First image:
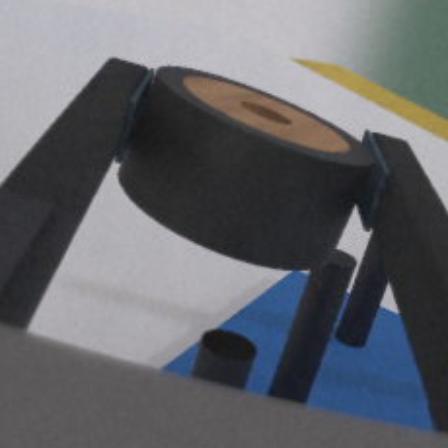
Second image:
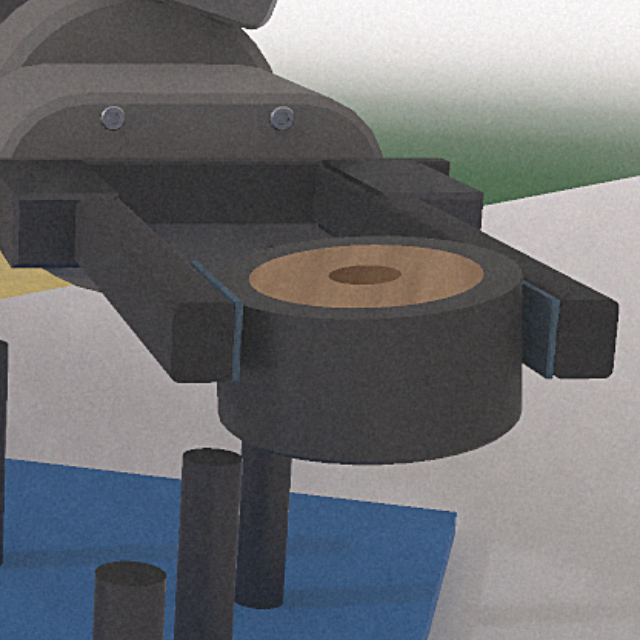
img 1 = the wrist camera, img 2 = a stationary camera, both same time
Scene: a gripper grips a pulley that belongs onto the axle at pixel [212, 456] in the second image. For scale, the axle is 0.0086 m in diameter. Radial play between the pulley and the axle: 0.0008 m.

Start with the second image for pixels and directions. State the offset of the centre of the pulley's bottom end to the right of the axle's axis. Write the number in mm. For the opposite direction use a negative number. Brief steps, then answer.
Bottom at (367, 413), axle at (212, 456)
Gap along the axis ≈ 4.6 mm
Pushed straight on, it lands at (365, 443)
Its miss has a component of 151.6 px right
Scale that way ≈ 7.0 px/mm
Offset = 151.6 / 7.0 = 21.7 mm
Final answer: 21.7
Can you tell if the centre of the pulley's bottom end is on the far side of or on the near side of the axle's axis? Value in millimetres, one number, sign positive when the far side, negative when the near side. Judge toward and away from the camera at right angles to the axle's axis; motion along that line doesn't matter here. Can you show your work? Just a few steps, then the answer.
The second image: bottom at (367, 413), axle at (212, 456)
The first image: bottom at (224, 214), axle at (336, 256)
Let g be the gap along the axis, d the offset away from the second image's camera, and s the offset to the right in the second image
s ≈ 21.7 mm
In the second image it looks 7.7 mm out along the axis: 0.96 g + 0.29 d - 0.01 s = 7.7
In the first image it looks 0.5 mm out along the axis: 0.93 g - 0.36 d + 0.03 s = 0.5
Solving: g = 4.6 mm, d = 12.2 mm
Final answer: 12.2
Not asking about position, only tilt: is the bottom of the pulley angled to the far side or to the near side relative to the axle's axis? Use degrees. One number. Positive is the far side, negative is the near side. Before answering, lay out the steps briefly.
Bottom at (367, 413)
20 mm back along its center line: (364, 282)
If it were straight, that would be at (377, 280)
The difference has a component of 2.1 px to the near side
At about 1.44 px/mm, that's 2.1 / 1.44 = 1.5 mm
Its top leans asin(1.5 / 20) = 4° that way, so its bottom points to the far side
Final answer: 4
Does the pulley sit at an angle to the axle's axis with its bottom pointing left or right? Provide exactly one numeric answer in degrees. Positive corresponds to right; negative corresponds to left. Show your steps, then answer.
Bottom at (367, 413)
20 mm back along its center line: (364, 282)
If it were straight, that would be at (377, 280)
The difference has a component of 12.4 px left
At about 7.11 px/mm, that's 12.4 / 7.11 = 1.7 mm
Its top leans asin(1.7 / 20) = 5° that way, so its bottom points right
Final answer: 5
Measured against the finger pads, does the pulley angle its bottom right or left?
Right
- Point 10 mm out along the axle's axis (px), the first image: (352, 211)
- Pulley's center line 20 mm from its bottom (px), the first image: (264, 118)
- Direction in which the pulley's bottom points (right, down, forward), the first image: [-0.38, 0.91, 0.15]
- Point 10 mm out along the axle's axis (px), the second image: (216, 389)
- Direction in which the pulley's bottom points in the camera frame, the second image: [0.08, 0.95, 0.29]
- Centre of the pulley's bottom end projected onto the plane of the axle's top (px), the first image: (218, 236)
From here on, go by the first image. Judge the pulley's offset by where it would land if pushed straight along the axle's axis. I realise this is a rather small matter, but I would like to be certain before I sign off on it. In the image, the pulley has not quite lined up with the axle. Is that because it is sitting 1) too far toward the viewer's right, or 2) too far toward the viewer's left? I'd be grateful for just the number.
2
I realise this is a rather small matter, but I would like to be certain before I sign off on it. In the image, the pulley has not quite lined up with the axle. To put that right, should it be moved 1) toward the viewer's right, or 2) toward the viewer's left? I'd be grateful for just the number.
1
